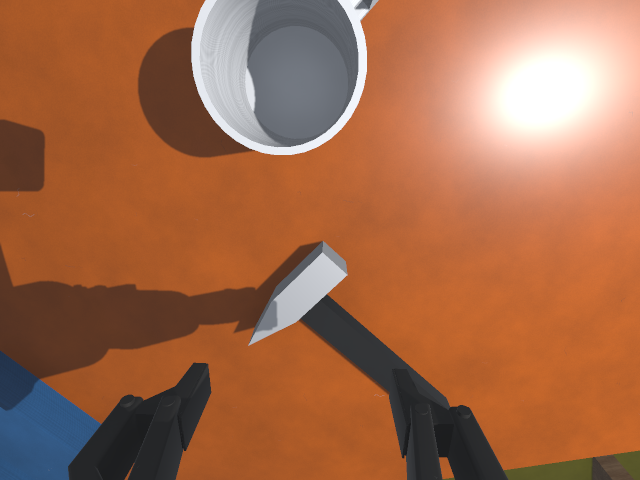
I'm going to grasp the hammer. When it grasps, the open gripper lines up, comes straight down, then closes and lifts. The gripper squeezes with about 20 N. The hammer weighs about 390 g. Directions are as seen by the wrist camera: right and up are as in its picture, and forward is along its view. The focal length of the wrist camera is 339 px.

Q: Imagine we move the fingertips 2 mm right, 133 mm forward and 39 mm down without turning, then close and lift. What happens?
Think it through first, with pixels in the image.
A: Open fingertips: (264, 359) and (359, 362)
Their height above the table: 10 mm
Way in: a finger hits the hammer at (362, 361).
Answer: A finger hits the hammer on the way in.

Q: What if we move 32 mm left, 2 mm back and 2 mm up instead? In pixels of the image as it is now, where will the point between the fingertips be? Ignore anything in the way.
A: (226, 377)

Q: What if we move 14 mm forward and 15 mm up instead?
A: (301, 338)

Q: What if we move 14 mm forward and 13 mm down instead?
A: (301, 395)

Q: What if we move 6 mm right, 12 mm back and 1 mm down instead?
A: (314, 396)
